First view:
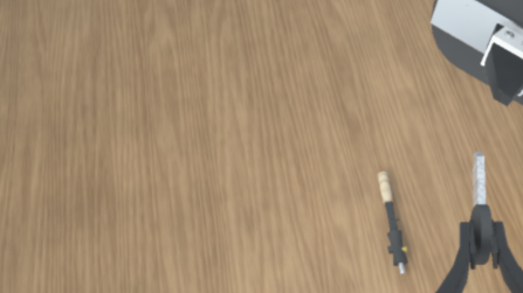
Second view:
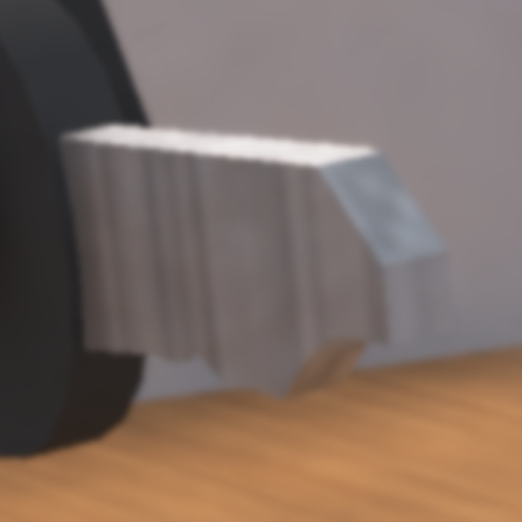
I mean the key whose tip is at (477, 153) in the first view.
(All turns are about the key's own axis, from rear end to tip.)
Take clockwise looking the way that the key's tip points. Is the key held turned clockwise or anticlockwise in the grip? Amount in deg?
11° clockwise
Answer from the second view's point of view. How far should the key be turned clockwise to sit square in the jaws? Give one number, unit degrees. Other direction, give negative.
11
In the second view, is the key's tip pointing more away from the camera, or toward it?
toward
